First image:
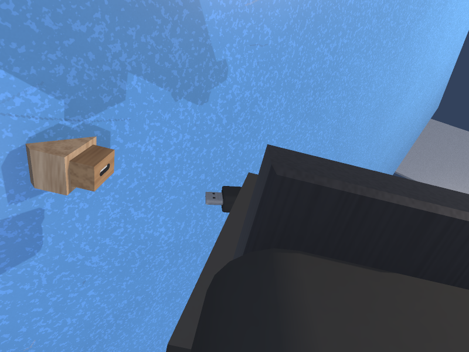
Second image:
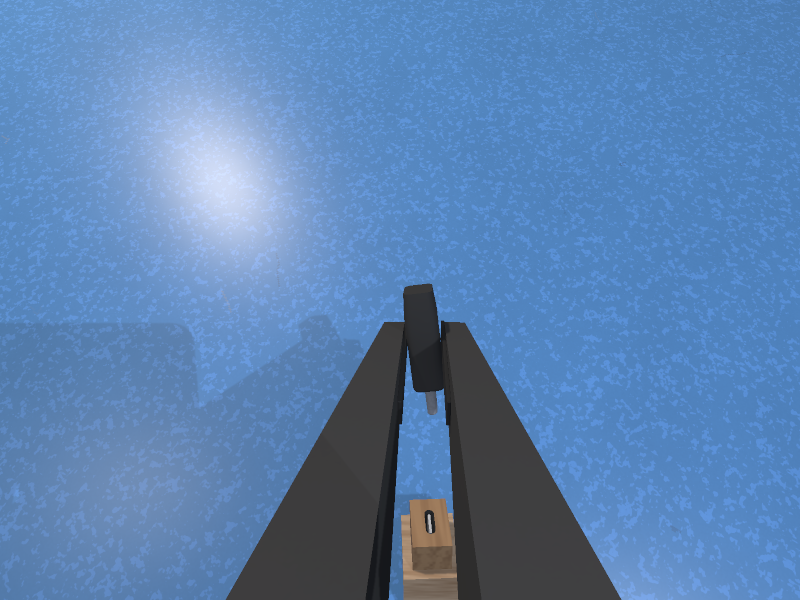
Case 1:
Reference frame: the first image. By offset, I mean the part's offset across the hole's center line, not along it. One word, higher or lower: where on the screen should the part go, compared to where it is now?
higher

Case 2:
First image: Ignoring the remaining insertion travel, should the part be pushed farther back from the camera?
Yes.

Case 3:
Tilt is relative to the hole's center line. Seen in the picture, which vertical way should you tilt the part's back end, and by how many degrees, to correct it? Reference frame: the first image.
Down, 11°

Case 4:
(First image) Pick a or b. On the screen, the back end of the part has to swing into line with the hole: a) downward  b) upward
a

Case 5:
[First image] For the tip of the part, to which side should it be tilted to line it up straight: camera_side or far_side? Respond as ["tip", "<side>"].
["tip", "far_side"]
